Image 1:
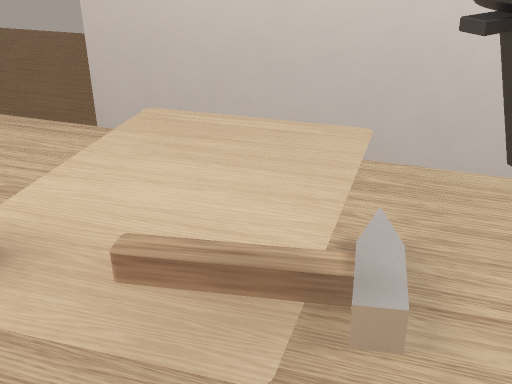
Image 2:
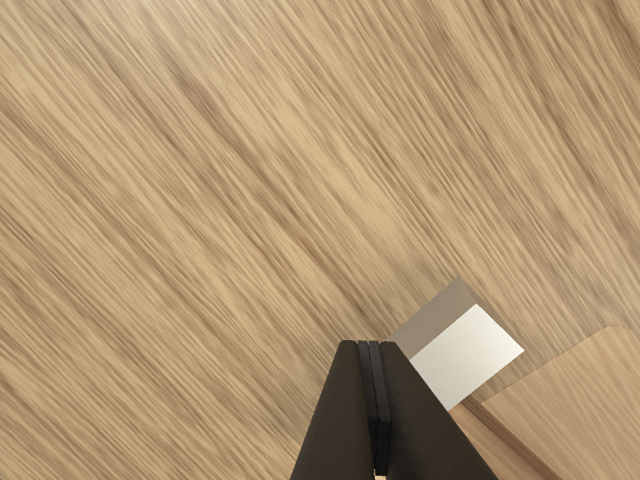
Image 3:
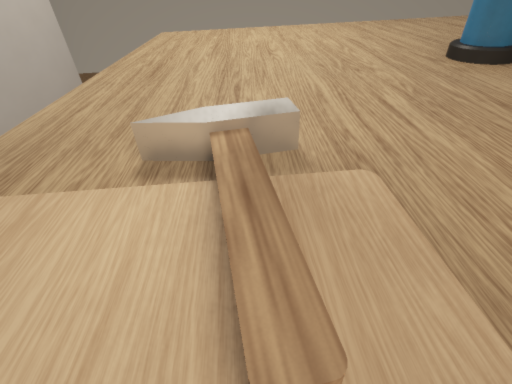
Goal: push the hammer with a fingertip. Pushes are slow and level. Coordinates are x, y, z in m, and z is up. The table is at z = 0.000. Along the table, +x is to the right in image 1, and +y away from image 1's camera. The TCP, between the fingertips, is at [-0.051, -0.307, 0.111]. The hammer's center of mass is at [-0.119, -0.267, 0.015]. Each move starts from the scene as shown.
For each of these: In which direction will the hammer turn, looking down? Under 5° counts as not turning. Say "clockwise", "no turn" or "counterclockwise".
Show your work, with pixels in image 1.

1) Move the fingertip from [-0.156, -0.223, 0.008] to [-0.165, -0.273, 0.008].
Center of mass: [365, 279]
Path: [301, 252] to [292, 295]
Looking along the push, its line passes 0.045 m right of the center of mass.
Pushing on the right turns it counterclockwise.
Answer: counterclockwise

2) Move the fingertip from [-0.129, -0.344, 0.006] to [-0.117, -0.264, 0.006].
Center of mass: [365, 279]
Path: [369, 379] to [366, 288]
Looking along the push, its line passes 0.001 m right of the center of mass.
That leaves almost no lever to turn it.
Answer: no turn

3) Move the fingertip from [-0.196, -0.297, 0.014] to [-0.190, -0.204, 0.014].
Center of mass: [365, 279]
Path: [243, 312] to [253, 232]
Looking along the push, its line passes 0.075 m left of the center of mass.
Pushing on the left turns it clockwise.
Answer: clockwise

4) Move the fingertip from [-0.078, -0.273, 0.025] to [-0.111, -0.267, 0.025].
Center of mass: [365, 279]
Path: [434, 271] to [378, 266]
Looking along the push, its line passes 0.001 m right of the center of mass.
That leaves almost no lever to turn it.
Answer: no turn

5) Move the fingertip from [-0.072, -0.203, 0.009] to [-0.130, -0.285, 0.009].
Center of mass: [365, 279]
Path: [413, 235] to [351, 305]
Looking along the push, its line passes 0.001 m left of the center of mass.
The fingertip meets that side 49° from head-on, so it slides along it, and the force ends up right of the center of mass.
That turns it counterclockwise.
Answer: counterclockwise
